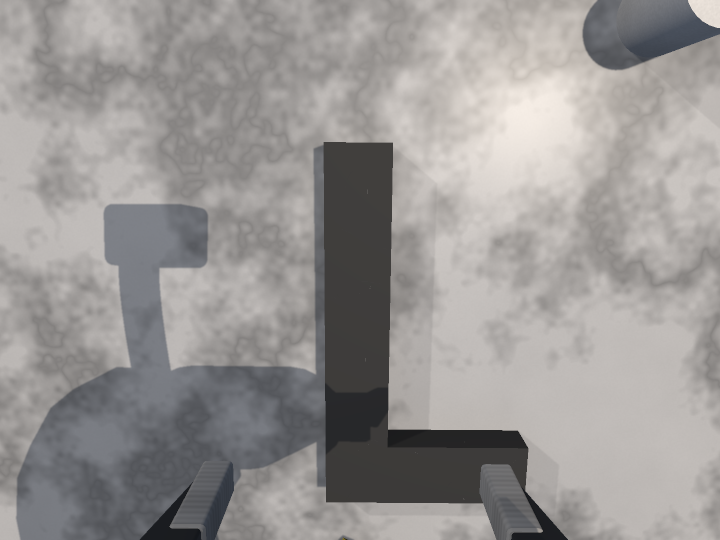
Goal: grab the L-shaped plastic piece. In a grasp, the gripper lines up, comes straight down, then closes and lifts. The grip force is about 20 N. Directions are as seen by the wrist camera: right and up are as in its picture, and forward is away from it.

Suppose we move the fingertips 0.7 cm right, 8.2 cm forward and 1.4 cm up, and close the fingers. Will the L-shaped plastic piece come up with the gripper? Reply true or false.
true
